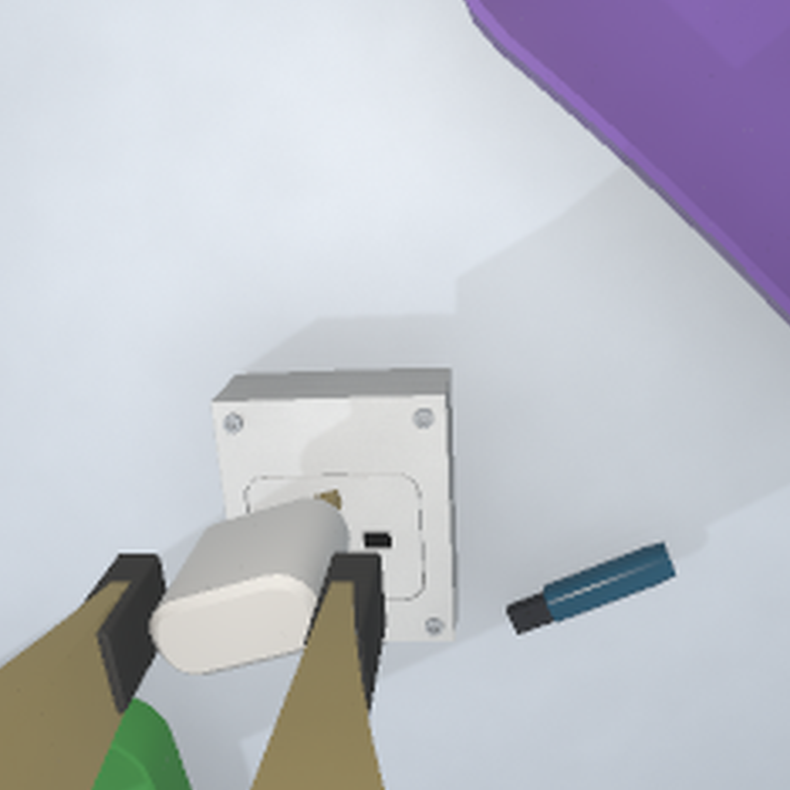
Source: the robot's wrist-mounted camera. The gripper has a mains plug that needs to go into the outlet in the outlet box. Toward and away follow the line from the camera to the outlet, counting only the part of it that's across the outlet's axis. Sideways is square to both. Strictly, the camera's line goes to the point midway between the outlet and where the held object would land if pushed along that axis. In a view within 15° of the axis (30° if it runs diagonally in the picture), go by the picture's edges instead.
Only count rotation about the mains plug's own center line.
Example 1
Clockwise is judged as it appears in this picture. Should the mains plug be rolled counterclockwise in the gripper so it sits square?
No

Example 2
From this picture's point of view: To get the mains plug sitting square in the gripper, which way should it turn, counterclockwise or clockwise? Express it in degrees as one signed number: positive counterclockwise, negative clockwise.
-16

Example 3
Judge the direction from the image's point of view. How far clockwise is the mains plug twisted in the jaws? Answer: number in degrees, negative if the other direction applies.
-16

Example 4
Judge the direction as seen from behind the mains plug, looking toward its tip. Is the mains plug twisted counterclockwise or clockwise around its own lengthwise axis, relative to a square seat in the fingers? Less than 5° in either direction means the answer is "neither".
Counterclockwise
